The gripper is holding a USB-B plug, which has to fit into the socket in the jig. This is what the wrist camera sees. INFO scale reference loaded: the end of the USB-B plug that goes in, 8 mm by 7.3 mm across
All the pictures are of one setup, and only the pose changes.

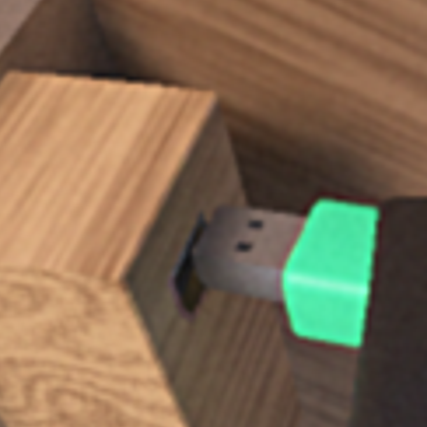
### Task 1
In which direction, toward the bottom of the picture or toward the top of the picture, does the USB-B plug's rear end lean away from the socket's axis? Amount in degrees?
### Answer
down, 1.8°
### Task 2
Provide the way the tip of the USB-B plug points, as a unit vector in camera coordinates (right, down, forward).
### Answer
[-0.95, -0.15, 0.26]

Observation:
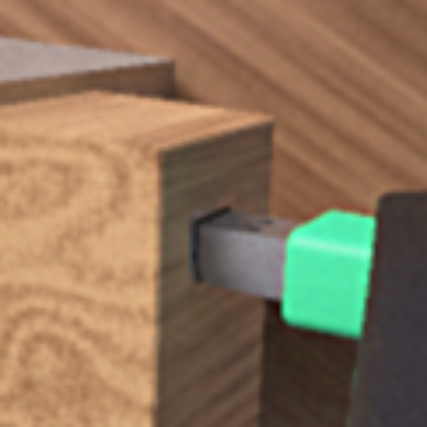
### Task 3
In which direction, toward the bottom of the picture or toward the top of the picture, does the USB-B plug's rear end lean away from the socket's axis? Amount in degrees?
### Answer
down, 0.1°
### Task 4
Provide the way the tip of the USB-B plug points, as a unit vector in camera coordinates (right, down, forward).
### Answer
[-0.94, -0.16, 0.30]

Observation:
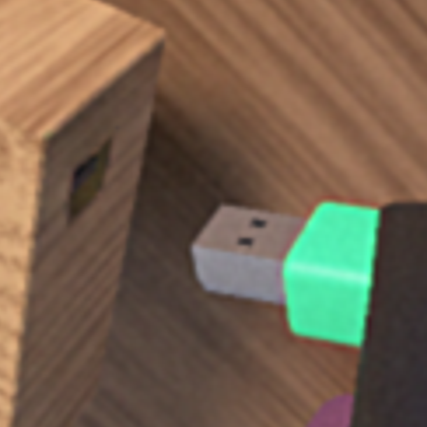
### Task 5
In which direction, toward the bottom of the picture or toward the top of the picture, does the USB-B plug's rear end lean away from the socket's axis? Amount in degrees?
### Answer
up, 13.2°
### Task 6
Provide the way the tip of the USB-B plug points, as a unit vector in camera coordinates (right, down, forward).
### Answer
[-0.95, -0.15, 0.26]

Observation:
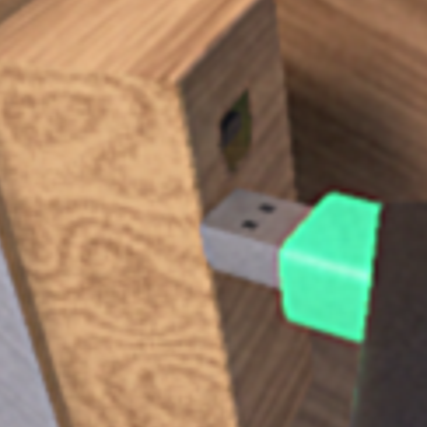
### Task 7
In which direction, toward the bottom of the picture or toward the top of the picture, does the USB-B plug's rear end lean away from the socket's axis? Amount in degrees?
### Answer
down, 5.9°
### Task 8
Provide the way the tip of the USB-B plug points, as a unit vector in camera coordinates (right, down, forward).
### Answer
[-0.90, -0.24, 0.36]

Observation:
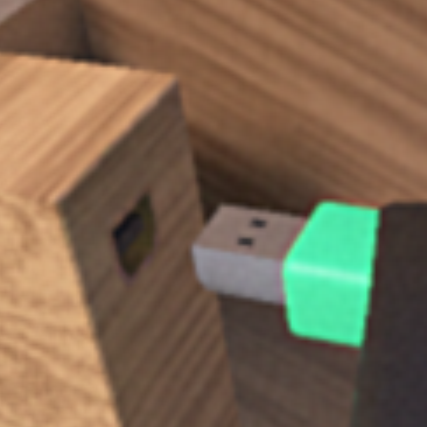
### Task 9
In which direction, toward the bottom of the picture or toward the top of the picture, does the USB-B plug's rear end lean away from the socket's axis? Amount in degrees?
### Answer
0.0°
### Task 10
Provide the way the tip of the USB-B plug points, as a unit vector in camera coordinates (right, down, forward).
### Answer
[-0.95, -0.15, 0.26]

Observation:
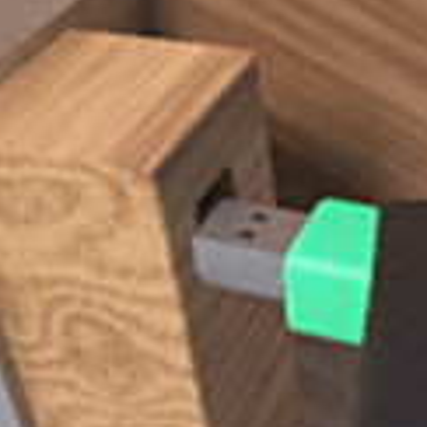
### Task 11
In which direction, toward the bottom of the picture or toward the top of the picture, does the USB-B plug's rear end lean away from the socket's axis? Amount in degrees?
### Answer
down, 1.8°
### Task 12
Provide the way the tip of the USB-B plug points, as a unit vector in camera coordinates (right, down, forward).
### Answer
[-0.96, -0.18, 0.23]

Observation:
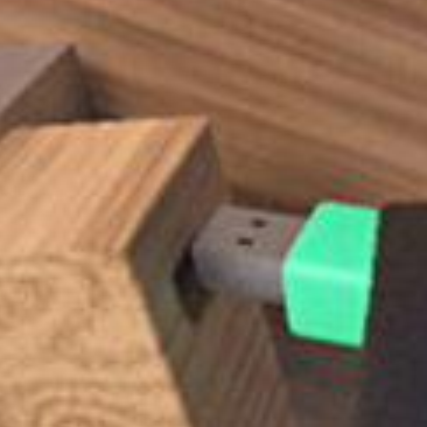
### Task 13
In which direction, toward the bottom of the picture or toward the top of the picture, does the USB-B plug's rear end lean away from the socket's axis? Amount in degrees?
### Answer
down, 10.8°
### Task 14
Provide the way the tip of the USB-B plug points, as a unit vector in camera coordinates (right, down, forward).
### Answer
[-0.95, -0.15, 0.26]

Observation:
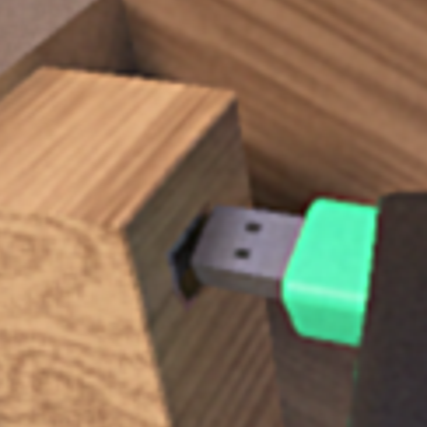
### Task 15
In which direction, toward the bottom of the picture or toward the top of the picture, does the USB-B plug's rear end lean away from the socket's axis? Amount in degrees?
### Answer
0.0°
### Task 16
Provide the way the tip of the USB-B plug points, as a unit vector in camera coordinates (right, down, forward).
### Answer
[-0.95, -0.15, 0.26]
